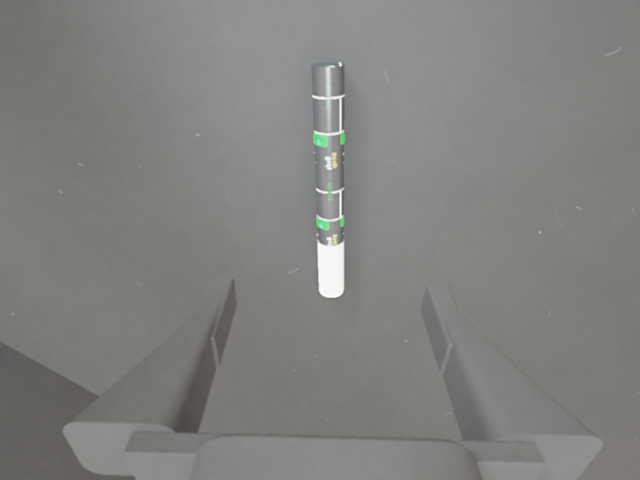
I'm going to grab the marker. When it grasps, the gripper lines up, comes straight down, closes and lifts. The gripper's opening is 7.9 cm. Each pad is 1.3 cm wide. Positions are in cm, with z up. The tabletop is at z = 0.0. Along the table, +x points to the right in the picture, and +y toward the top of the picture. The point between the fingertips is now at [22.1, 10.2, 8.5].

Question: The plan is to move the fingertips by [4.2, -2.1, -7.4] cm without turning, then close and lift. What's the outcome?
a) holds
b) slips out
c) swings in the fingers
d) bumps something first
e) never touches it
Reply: d

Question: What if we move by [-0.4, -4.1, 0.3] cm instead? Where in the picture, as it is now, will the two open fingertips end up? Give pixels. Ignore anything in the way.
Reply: [237, 363] and [404, 368]

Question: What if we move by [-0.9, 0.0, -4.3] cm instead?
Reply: [234, 238] and [386, 243]

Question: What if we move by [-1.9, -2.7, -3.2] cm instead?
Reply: [217, 293] and [366, 297]

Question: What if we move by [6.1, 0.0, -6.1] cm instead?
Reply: [366, 221] and [507, 225]
